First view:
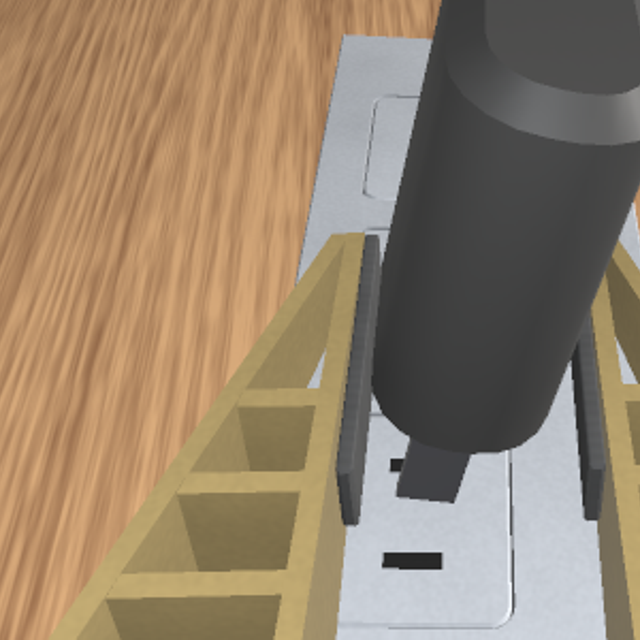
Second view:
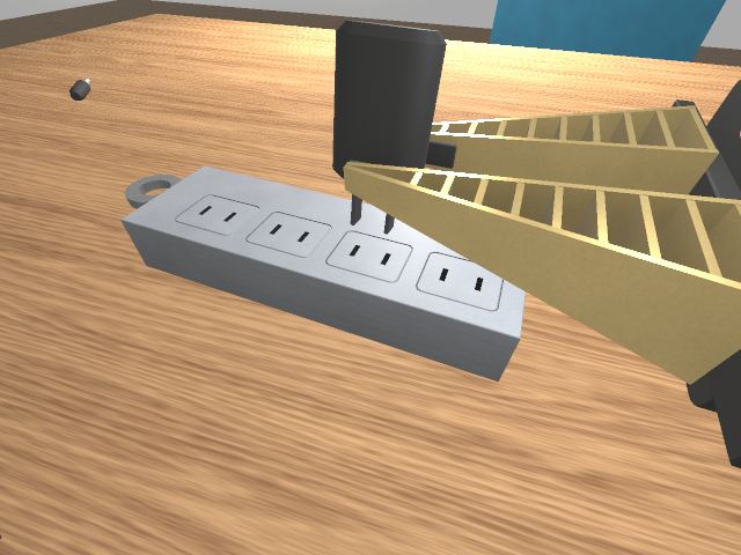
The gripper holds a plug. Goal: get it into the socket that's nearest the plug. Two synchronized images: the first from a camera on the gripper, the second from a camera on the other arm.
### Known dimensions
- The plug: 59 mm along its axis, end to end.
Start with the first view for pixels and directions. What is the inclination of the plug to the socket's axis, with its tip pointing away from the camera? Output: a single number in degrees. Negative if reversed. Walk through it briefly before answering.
If it were straight, the plug would be seen about 37° from end-on
It's seen about 37° from end-on
Its tail end leans 37 - 37 = 0°
Final answer: 0
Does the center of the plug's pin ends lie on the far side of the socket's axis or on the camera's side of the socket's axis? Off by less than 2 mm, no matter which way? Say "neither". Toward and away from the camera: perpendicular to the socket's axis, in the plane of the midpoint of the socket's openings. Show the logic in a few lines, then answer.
The first view: tip at (427, 446), socket at (415, 511)
The second view: tip at (371, 226), socket at (370, 254)
Let g be the gap along the axis, d the offset away from the first view's camera, and s the offset to the right in the first view
s ≈ 1.1 mm
In the first view it looks 6.9 mm out along the axis: 0.55 g + 0.83 d - 0.01 s = 6.9
In the second view it looks 0.4 mm across the axis (right is positive): -0.94 d + 0.34 s = 0.4
Solving: g = 12.6 mm, d = 0.0 mm
Final answer: neither
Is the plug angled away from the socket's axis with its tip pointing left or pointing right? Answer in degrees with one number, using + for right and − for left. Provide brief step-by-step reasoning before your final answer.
Tip at (427, 446)
50 mm back along its center line: (534, 92)
If it were straight, that would be at (443, 76)
The difference has a component of 91.6 px right
At about 11.84 px/mm, that's 91.6 / 11.84 = 7.7 mm
Its tail end leans asin(7.7 / 50) = 9° that way, so its tip points left
Final answer: -9
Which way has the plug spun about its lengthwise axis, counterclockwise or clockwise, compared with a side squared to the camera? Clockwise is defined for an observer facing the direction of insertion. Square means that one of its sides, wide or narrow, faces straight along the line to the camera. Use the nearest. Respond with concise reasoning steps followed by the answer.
Across its tip, its midline runs from (399, 442) to (455, 449)
Square to the camera, that would run from (400, 438) to (454, 454)
So it's rolled about 12° counterclockwise
Final answer: Counterclockwise
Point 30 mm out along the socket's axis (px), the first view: (421, 338)
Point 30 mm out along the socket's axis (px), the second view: (371, 184)
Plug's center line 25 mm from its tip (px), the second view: (378, 156)
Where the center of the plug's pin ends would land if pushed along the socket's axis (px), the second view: (371, 253)
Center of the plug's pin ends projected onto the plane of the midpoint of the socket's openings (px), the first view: (424, 512)
